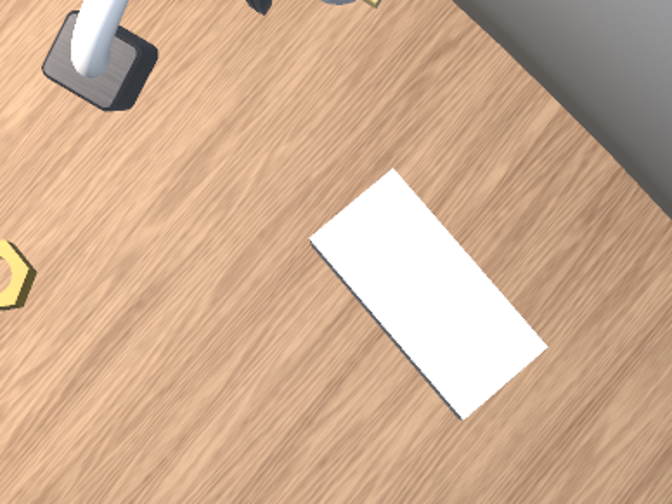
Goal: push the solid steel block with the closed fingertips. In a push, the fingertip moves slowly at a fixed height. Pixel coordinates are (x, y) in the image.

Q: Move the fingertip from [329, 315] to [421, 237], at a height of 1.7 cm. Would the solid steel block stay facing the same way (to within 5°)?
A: No
